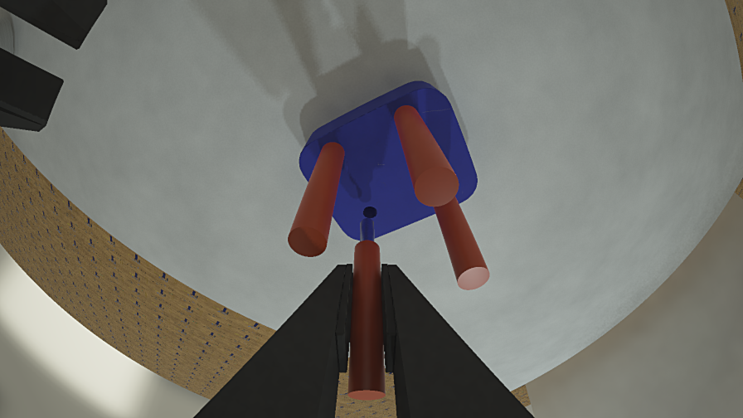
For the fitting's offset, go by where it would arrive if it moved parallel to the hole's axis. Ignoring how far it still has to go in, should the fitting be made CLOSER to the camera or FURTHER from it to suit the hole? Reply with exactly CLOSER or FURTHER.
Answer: FURTHER
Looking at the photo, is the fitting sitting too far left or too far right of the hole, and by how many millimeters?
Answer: Too far left, 1 mm
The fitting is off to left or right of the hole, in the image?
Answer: Left
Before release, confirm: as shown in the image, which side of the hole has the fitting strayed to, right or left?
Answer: Left
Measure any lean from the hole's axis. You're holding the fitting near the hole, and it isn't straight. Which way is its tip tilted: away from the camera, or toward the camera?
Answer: toward
